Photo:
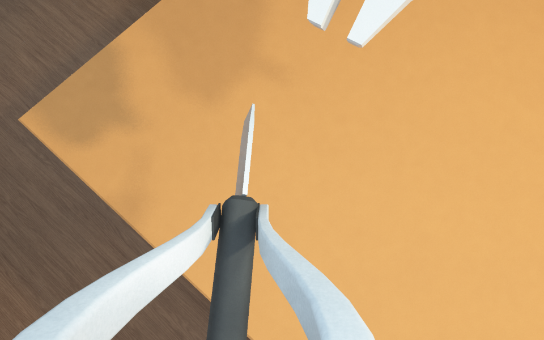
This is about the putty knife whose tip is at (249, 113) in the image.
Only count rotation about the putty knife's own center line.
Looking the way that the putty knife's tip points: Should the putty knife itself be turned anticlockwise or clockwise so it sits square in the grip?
anticlockwise
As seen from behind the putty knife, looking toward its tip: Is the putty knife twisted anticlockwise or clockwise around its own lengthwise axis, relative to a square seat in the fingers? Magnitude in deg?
16° clockwise
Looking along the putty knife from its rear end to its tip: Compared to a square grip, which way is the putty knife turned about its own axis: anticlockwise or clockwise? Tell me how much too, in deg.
16° clockwise
